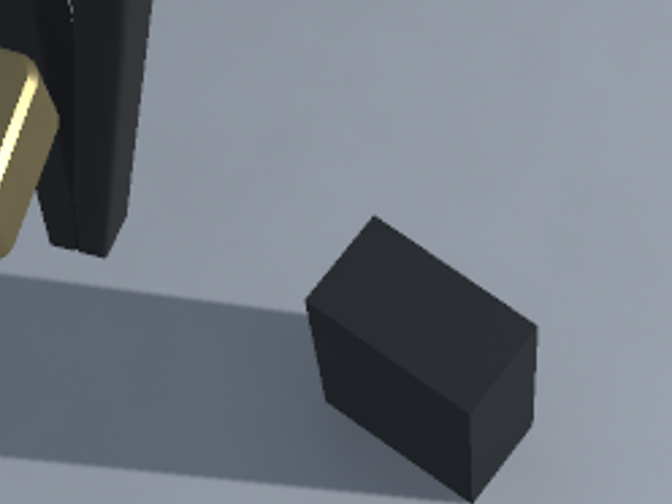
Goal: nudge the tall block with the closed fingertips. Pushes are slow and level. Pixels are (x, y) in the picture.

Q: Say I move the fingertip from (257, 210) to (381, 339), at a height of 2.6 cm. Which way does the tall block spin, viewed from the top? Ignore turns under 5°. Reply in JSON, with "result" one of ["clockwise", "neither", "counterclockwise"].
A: {"result": "neither"}
